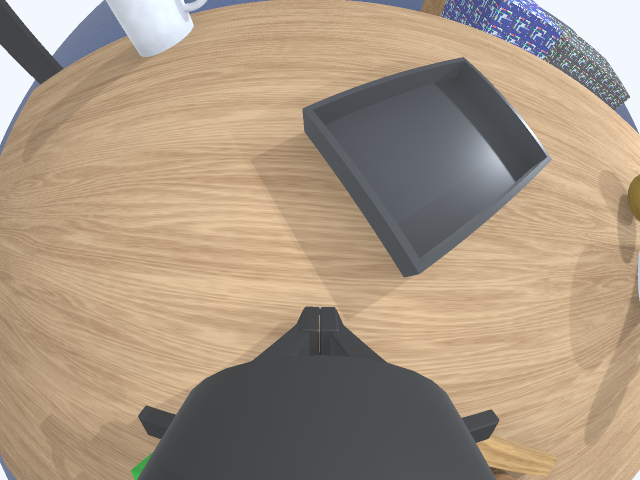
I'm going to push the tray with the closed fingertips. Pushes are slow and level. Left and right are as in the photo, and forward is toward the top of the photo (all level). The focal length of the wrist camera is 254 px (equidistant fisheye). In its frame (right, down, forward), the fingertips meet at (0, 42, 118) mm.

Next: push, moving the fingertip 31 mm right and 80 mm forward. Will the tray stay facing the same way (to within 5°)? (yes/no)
no

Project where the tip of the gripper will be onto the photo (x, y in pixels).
(375, 174)

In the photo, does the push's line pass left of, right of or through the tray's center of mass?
Left of it
